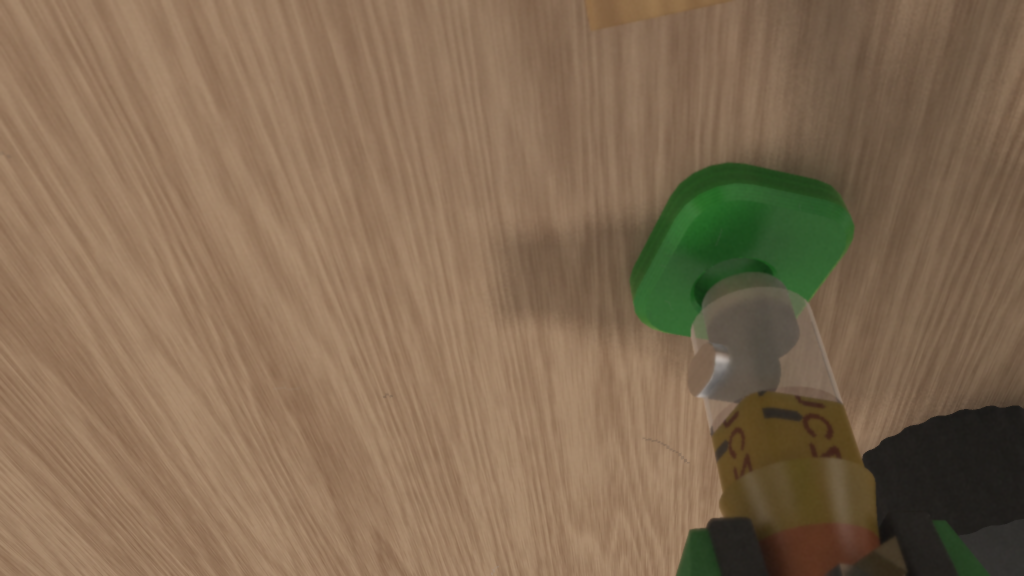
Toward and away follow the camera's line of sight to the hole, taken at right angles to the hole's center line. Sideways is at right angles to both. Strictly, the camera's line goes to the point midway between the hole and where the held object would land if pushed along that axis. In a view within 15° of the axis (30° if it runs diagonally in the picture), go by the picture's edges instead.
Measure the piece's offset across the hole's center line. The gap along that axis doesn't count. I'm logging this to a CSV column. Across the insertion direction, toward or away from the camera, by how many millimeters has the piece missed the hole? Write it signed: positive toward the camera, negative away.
6.1
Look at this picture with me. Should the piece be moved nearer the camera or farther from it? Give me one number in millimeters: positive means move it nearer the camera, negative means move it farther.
-6.1 mm
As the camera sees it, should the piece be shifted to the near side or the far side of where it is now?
the far side
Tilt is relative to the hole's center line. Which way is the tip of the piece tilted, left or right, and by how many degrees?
Right, 2 degrees
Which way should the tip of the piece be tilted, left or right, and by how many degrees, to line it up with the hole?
Left, 2 degrees
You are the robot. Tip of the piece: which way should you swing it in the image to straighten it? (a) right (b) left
b
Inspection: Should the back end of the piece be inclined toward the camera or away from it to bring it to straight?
The back end should be inclined 3° toward the camera.
